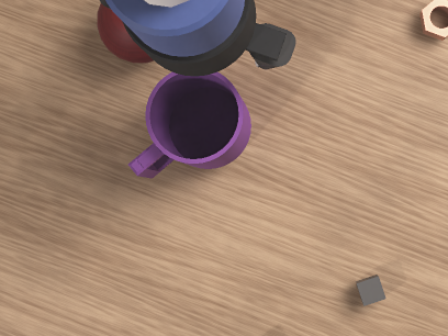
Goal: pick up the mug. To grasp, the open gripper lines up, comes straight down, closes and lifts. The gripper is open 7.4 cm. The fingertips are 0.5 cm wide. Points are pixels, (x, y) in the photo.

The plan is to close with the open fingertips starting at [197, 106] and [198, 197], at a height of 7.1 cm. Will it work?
Yes.
